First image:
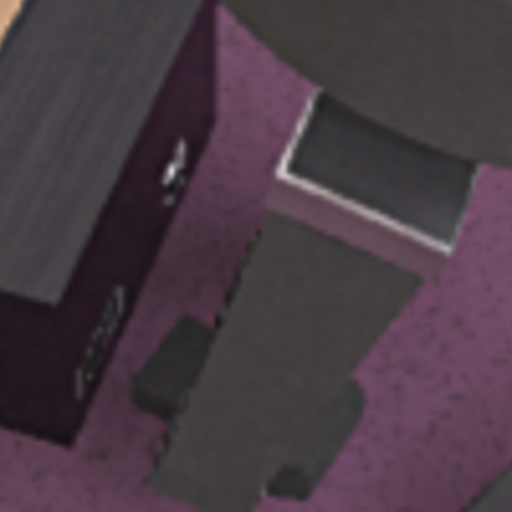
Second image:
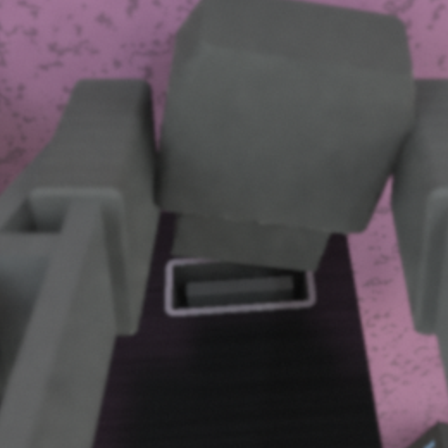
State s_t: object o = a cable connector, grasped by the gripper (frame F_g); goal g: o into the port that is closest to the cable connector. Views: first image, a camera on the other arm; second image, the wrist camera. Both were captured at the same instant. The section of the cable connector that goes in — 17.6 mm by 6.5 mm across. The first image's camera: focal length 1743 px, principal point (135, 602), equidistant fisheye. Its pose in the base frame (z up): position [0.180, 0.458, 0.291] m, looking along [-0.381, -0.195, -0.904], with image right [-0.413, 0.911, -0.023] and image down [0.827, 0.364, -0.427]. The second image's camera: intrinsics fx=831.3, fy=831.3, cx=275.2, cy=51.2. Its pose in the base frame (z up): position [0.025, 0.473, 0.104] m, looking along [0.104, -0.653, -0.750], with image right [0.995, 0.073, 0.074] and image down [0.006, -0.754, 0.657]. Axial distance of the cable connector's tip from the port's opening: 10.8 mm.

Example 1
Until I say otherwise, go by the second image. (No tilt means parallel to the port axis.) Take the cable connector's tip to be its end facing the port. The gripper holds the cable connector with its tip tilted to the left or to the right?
The tip is tilted to the left.
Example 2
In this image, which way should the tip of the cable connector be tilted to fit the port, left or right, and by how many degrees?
Right, 12 degrees
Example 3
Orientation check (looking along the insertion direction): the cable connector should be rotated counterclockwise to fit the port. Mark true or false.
True
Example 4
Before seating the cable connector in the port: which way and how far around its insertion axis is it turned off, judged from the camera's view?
clockwise 4°
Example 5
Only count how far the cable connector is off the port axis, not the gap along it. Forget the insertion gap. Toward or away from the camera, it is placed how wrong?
Too much toward the camera
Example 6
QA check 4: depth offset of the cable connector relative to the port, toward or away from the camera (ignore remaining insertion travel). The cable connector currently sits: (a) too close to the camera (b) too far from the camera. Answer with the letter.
a
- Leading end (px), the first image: (157, 357)
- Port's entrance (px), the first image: (99, 341)
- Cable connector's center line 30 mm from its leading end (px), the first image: (311, 433)
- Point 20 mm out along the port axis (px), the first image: (209, 373)
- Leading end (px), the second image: (244, 242)
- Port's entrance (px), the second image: (239, 282)
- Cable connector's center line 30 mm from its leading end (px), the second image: (296, 65)
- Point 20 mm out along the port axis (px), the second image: (234, 185)
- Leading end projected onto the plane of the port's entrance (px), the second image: (247, 291)
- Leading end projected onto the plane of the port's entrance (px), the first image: (97, 340)
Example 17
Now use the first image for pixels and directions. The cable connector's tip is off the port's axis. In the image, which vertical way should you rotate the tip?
Down
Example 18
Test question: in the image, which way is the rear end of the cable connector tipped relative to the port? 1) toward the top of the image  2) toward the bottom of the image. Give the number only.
2
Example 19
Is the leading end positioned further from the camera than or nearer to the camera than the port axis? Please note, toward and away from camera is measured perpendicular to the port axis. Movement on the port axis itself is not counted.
Nearer
